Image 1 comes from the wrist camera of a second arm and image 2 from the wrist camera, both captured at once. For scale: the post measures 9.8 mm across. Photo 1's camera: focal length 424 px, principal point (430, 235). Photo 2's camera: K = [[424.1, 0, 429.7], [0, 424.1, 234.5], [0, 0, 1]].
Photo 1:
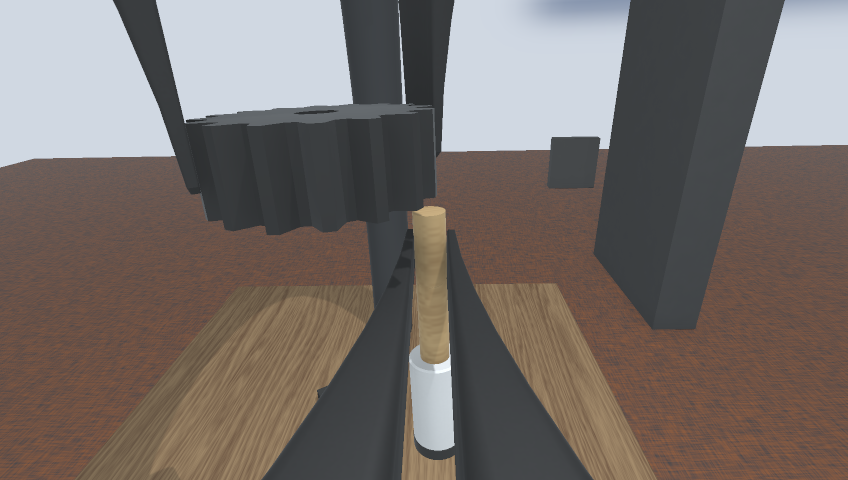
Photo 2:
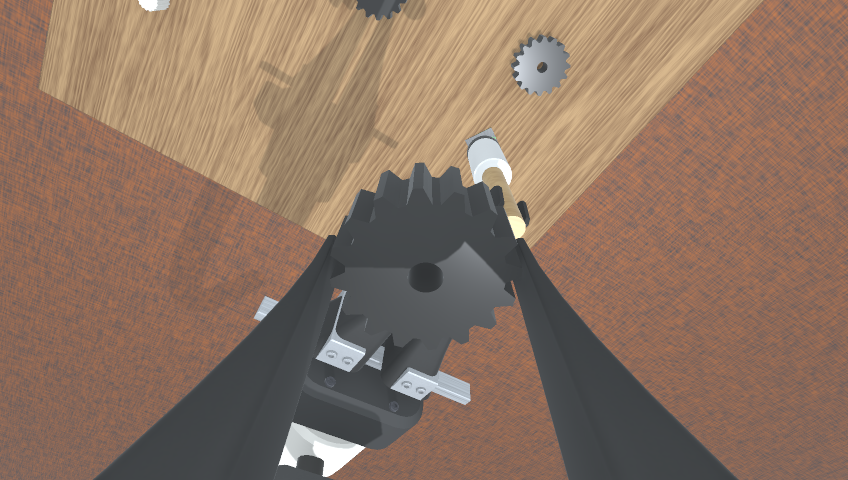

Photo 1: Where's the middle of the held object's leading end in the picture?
(327, 195)
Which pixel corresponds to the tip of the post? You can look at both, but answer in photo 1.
(428, 211)
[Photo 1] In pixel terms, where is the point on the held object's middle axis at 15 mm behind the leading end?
(319, 134)
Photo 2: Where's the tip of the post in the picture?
(511, 228)
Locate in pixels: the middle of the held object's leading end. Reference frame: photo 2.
(426, 243)
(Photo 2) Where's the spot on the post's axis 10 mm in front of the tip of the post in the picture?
(516, 242)
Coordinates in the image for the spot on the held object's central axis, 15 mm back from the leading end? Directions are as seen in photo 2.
(425, 268)
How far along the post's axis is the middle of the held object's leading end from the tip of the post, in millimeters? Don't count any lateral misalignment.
10 mm
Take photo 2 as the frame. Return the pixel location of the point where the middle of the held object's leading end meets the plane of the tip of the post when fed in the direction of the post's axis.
(426, 228)
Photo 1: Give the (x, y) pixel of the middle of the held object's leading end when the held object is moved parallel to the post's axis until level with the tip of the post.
(332, 233)
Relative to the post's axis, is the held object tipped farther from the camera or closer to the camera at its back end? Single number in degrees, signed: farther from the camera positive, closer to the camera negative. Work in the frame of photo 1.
0
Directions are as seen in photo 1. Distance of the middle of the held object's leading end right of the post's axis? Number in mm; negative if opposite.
-27
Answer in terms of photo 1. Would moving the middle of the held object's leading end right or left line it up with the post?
Right
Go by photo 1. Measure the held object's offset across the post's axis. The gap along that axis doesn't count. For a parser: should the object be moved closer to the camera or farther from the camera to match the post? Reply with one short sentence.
It should be moved farther from the camera.
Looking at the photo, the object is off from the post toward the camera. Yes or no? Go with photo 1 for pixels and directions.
Yes
